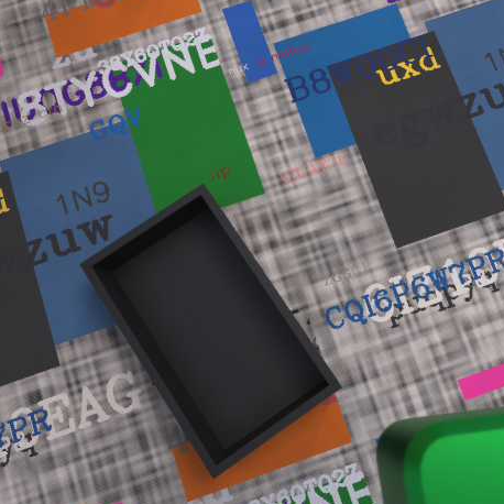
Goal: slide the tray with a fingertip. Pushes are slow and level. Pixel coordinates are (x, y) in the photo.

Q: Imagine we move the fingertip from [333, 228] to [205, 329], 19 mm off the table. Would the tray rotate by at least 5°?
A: No.
